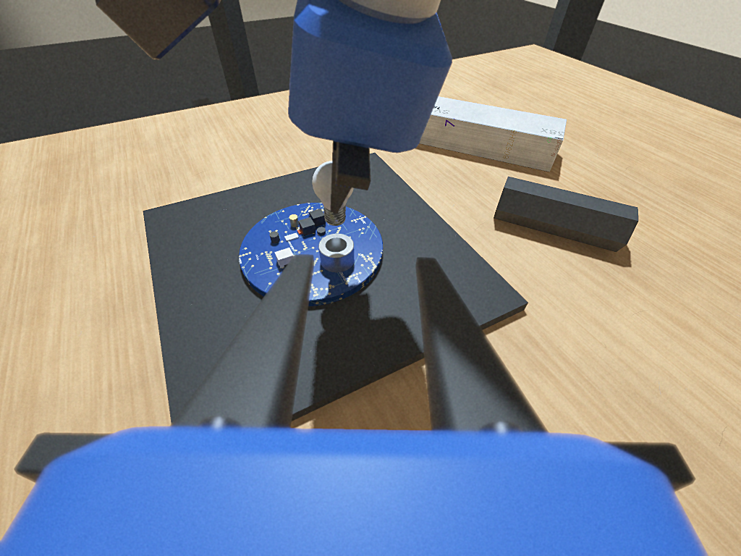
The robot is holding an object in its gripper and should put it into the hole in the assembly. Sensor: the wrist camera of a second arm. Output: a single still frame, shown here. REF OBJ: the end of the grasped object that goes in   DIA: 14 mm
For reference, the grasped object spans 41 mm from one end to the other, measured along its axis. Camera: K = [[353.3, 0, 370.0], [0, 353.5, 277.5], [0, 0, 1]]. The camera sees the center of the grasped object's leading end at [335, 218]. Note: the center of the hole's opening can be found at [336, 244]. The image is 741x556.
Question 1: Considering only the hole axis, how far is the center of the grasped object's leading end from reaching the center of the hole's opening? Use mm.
24.1 mm

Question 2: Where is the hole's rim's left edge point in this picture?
[325, 245]

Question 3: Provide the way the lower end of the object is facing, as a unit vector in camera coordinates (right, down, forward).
[-0.05, 0.56, 0.82]

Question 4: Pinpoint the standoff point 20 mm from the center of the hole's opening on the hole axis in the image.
[334, 222]

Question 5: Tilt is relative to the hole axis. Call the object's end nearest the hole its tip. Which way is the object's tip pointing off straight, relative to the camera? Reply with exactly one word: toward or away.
away

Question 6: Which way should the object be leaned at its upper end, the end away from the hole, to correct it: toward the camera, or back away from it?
Back away from it

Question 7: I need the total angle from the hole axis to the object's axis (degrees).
8

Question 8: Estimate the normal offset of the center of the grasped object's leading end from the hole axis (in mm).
1.6
